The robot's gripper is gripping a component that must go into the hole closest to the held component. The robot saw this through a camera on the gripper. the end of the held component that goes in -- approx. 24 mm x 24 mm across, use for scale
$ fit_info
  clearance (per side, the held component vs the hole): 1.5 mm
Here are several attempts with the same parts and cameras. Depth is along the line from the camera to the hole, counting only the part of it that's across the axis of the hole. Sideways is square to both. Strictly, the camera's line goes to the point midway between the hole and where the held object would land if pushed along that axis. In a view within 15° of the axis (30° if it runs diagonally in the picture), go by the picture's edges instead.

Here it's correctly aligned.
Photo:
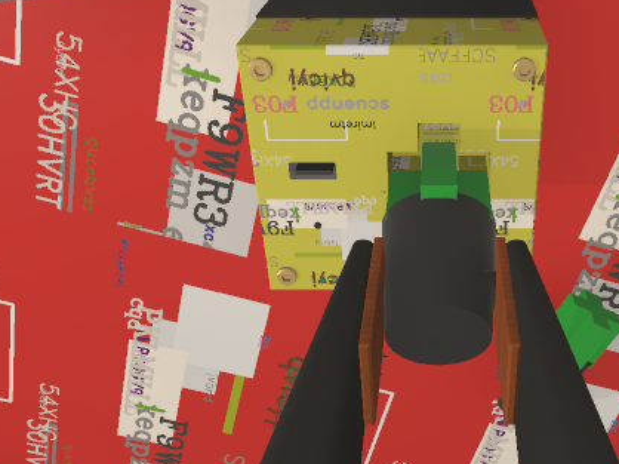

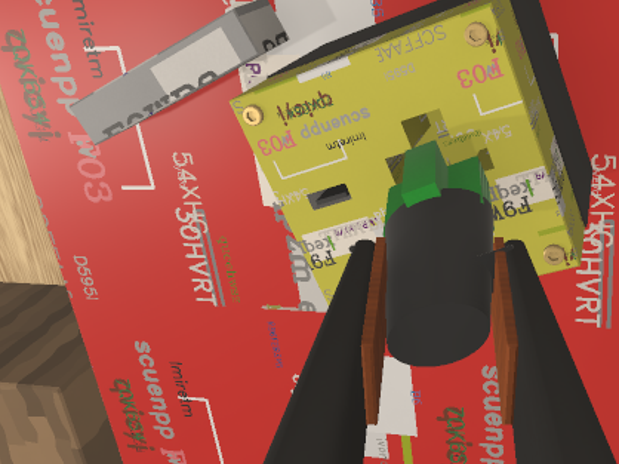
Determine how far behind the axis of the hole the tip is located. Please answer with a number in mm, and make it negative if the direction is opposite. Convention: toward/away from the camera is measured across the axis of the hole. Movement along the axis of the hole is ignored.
2.3
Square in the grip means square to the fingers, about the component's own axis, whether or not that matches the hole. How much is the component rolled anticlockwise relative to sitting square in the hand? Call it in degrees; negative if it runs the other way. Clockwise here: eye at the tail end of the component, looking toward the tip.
22
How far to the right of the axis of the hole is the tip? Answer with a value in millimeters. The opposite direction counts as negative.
2.7
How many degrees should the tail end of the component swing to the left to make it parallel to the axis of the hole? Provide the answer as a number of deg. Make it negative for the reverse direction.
13
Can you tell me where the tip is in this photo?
(438, 183)
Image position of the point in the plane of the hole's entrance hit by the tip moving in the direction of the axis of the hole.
(443, 176)
